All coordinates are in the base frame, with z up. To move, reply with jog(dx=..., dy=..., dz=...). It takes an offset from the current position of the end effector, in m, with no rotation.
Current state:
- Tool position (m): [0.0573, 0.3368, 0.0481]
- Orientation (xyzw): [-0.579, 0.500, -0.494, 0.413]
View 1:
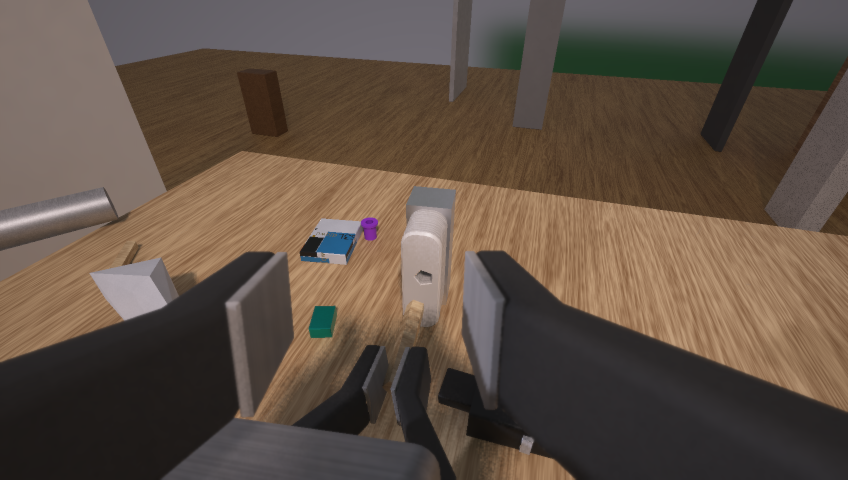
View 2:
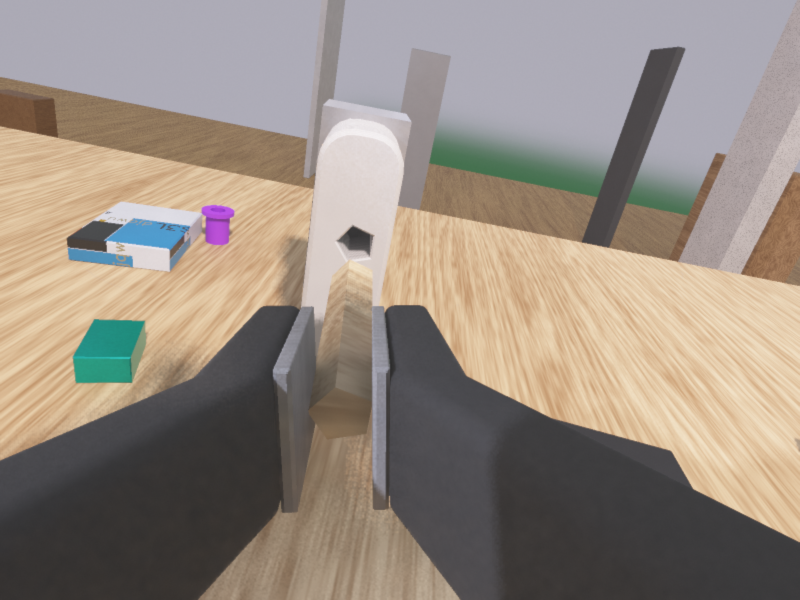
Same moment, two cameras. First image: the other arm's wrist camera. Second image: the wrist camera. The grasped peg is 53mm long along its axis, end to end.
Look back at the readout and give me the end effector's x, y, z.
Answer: [0.0573, 0.3368, 0.0481]

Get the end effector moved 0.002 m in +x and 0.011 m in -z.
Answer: jog(dx=0.0020, dy=0.0000, dz=-0.0110)
